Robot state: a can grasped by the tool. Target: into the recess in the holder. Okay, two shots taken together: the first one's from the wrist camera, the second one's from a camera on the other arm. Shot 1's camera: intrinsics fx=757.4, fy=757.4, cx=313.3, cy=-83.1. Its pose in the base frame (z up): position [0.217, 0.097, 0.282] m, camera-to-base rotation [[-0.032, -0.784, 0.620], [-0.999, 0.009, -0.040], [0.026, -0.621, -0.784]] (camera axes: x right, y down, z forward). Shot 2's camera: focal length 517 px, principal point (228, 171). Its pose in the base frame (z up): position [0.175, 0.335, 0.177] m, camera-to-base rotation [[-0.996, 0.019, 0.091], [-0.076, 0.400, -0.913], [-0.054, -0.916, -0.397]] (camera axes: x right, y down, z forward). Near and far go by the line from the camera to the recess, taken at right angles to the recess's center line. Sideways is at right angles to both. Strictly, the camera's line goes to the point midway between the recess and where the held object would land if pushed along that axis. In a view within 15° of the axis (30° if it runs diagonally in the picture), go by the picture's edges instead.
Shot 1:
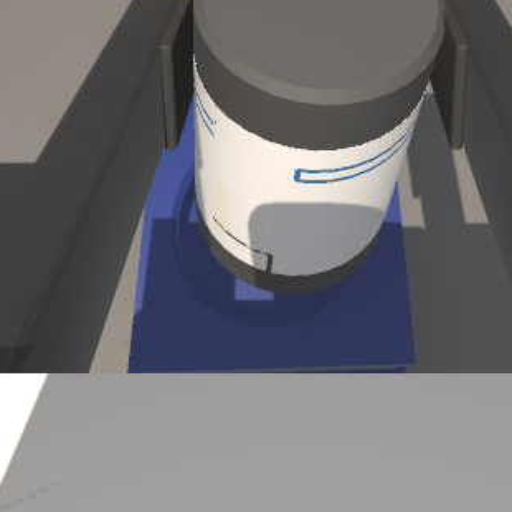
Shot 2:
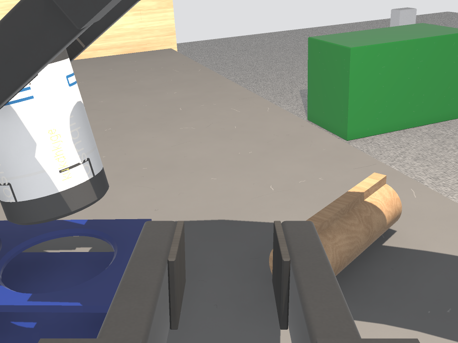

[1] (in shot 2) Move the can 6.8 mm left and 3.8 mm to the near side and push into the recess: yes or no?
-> No. Swing the can's top 7 deg right and 8 deg to the near side, pivoting on its bottom. Then make that move, and push it straight in.
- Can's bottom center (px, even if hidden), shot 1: (289, 200)
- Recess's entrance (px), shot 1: (269, 217)
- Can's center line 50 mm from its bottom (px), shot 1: (305, 100)
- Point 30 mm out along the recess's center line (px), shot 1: (267, 186)
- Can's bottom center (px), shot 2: (60, 203)
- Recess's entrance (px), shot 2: (58, 257)
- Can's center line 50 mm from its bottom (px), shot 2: (28, 113)
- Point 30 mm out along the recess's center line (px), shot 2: (47, 209)
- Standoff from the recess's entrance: 29.8 mm
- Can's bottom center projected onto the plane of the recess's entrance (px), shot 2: (70, 251)
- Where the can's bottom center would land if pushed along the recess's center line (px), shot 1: (289, 230)
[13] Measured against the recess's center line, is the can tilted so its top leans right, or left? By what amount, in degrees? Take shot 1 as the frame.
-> Right, 5 deg
